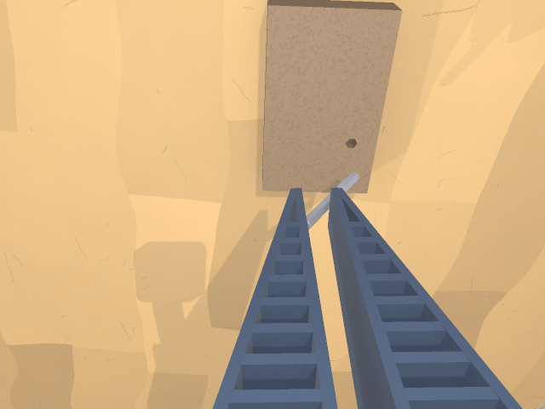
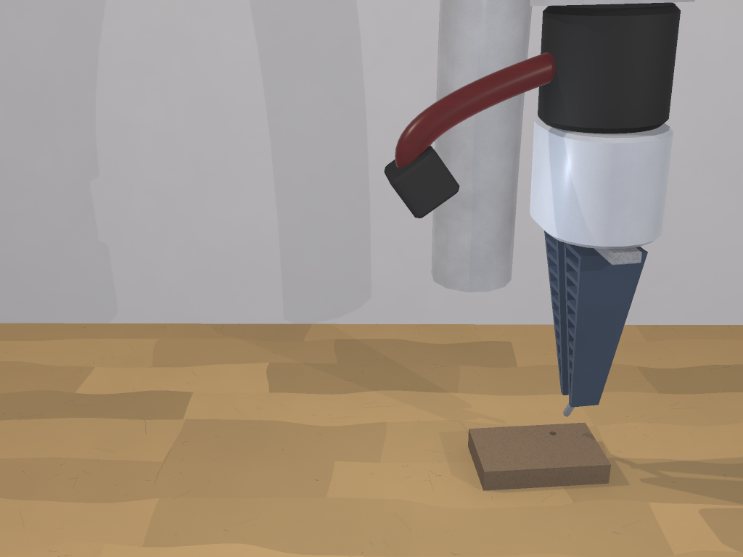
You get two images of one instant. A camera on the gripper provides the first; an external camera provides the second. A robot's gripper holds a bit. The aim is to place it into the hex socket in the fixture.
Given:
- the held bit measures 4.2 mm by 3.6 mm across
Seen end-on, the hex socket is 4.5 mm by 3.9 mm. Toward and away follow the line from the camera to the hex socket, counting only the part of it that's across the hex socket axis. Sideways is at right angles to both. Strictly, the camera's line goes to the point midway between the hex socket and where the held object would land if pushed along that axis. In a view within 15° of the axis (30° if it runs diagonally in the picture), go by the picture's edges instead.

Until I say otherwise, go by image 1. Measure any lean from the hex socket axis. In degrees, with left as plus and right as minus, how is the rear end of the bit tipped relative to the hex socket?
+32°
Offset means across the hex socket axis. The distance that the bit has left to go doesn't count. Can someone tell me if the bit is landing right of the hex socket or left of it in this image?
It's landing left of it.
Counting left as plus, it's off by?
2.7 mm
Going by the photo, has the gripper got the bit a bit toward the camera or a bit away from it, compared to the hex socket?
A bit away from the camera, 6.5 mm.
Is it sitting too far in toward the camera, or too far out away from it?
Too far out away from it
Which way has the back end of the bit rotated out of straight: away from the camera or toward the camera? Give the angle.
Toward the camera, 15°
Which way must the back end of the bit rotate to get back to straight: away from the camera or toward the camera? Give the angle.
Away from the camera, 15°
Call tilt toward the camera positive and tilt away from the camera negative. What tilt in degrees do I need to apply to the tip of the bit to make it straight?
+15°
